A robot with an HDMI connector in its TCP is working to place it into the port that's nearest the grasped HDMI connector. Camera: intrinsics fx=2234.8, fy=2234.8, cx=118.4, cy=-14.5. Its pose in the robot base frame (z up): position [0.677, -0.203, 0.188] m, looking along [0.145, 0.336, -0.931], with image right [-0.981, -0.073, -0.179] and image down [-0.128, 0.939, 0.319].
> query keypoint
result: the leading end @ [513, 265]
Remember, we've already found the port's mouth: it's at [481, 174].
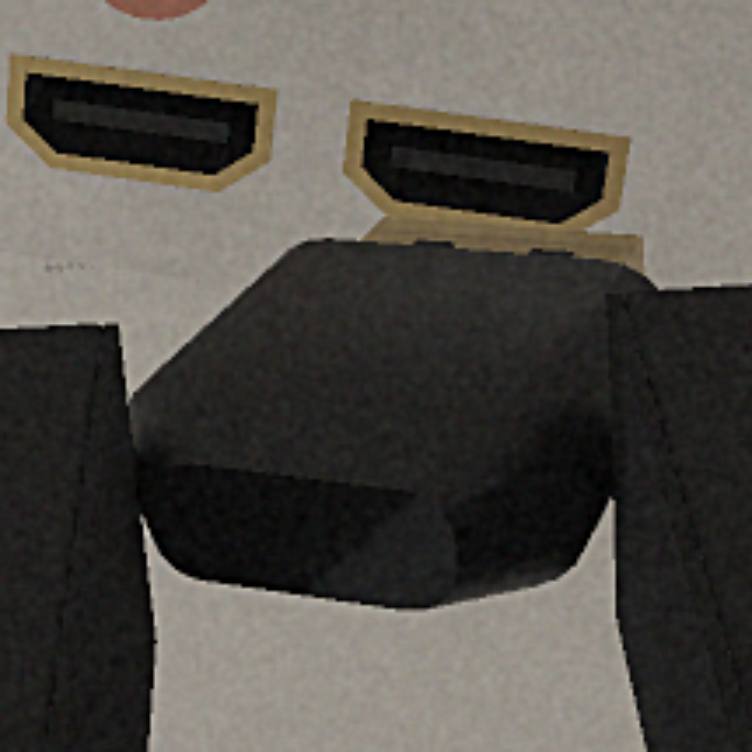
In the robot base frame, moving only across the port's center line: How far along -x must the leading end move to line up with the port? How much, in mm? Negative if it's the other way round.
-1.8
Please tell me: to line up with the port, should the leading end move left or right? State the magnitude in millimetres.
2.0 mm left
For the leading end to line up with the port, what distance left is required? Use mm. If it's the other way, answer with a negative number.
+2.0
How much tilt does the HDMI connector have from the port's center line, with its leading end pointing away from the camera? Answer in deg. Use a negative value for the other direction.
+5
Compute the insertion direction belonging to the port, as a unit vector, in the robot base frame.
[0.00, 0.00, -1.00]
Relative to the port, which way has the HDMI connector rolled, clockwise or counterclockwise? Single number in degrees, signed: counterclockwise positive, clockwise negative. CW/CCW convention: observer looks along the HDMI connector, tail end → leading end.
+10
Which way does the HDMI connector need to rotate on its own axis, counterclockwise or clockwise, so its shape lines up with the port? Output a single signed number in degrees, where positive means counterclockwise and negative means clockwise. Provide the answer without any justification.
-10
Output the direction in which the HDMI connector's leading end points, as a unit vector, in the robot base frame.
[-0.25, 0.07, -0.97]
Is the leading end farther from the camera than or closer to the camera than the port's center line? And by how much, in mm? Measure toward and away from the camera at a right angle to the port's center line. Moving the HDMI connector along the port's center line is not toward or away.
2.4 mm closer
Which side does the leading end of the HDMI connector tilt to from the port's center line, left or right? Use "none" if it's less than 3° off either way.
right
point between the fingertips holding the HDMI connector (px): [372, 474]
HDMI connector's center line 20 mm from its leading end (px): [401, 405]
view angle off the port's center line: 23°
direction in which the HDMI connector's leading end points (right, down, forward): [0.41, -0.21, 0.89]
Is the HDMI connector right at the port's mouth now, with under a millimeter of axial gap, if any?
no
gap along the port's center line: 17.4 mm
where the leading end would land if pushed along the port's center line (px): [517, 139]
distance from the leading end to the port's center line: 3.1 mm
